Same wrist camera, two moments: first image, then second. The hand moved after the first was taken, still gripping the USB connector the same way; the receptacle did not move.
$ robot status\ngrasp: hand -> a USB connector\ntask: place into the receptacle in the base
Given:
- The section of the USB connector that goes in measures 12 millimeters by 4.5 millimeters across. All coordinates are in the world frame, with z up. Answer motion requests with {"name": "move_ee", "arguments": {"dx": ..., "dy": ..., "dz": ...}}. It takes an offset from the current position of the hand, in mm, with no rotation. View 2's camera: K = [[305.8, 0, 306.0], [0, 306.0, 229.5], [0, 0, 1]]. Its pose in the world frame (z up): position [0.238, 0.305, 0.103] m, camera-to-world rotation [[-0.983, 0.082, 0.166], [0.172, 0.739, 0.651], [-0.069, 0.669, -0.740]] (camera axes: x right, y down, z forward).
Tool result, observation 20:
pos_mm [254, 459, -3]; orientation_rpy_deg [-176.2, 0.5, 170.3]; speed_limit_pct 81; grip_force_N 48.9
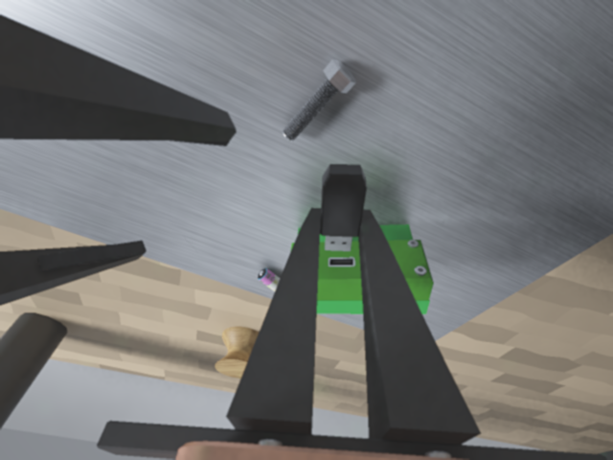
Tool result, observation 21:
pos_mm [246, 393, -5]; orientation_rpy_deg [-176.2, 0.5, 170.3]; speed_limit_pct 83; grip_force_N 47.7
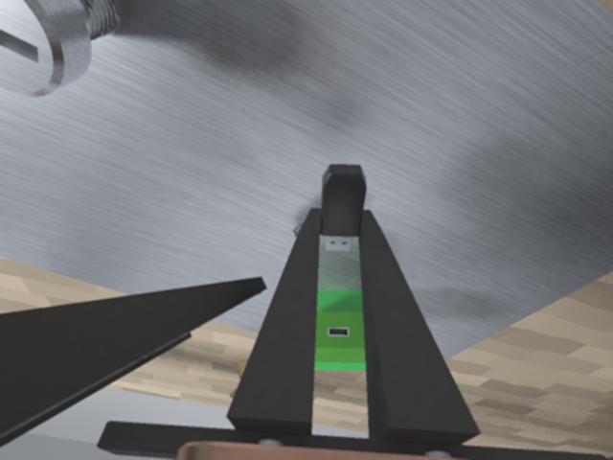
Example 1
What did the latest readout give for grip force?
47.7 N
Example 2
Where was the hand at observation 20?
[254, 459, -3]
